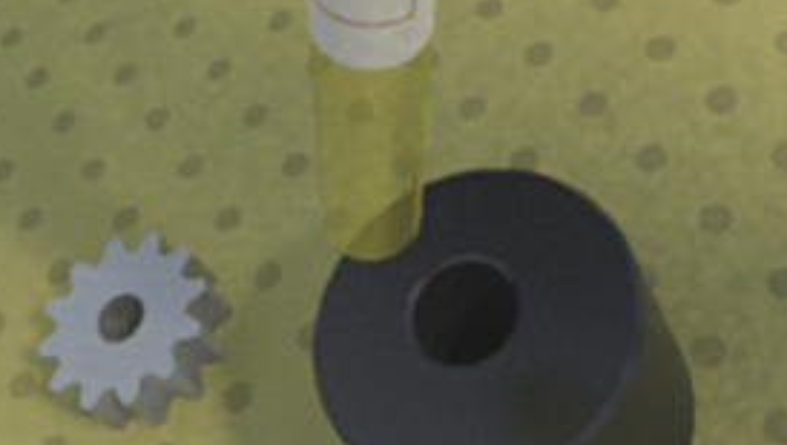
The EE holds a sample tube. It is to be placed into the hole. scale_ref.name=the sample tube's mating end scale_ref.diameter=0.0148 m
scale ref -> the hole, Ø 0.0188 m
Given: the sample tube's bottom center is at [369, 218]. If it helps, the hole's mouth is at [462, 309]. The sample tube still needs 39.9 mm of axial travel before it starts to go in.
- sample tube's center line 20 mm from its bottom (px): [369, 142]
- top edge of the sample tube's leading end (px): [369, 179]
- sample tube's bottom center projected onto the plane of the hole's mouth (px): [454, 327]
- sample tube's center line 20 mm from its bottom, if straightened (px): [316, 150]
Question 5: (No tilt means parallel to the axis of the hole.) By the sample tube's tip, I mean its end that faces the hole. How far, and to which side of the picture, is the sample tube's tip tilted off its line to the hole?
21.2° to the left
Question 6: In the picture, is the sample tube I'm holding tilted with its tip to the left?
Yes
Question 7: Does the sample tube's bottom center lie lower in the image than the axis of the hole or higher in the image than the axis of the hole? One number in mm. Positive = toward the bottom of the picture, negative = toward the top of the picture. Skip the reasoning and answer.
3
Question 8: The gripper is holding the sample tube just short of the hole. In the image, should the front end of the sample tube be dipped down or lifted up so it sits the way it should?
up
